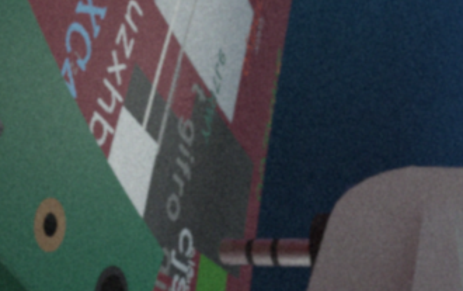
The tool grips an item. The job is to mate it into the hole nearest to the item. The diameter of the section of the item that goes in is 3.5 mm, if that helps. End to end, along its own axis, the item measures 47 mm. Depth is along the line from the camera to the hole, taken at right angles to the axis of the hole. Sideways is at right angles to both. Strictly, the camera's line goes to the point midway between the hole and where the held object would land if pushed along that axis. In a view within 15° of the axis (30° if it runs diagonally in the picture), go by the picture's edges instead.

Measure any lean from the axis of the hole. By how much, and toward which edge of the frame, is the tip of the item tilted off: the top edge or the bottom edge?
3.6° toward the bottom edge

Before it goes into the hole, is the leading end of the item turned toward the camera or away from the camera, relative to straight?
away

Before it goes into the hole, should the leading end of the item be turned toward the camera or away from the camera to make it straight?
toward

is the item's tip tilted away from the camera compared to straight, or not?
yes
